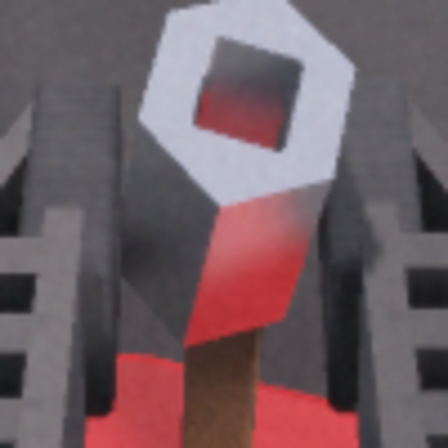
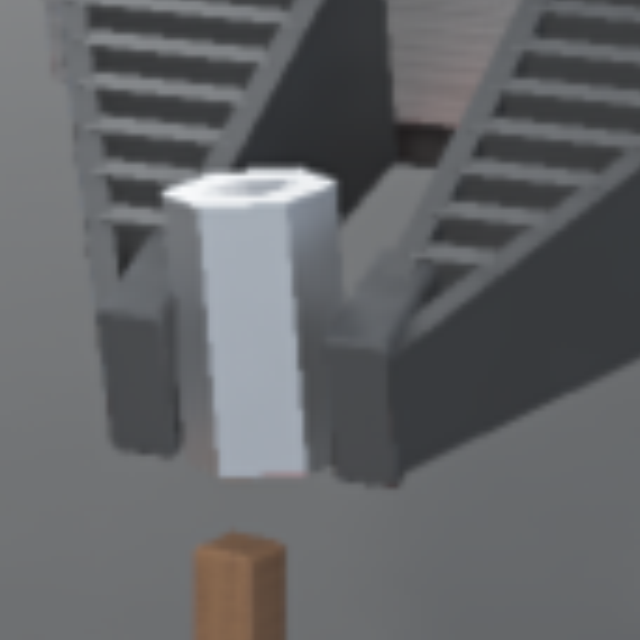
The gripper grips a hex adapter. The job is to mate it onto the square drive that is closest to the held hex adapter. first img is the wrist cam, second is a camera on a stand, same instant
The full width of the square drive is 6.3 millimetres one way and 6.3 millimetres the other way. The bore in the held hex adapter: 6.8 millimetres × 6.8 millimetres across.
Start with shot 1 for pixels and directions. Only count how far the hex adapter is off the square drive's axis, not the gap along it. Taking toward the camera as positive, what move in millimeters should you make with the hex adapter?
-3.1 mm
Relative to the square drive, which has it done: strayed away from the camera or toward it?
toward
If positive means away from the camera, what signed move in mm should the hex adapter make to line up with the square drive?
+3.1 mm
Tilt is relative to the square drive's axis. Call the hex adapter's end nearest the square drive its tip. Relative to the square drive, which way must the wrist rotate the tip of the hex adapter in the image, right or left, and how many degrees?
Right, 5.2 degrees
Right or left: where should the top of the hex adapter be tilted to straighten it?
left
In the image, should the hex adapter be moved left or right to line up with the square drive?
Right
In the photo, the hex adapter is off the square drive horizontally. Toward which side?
The left side
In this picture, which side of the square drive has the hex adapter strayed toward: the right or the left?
It has strayed toward the left.
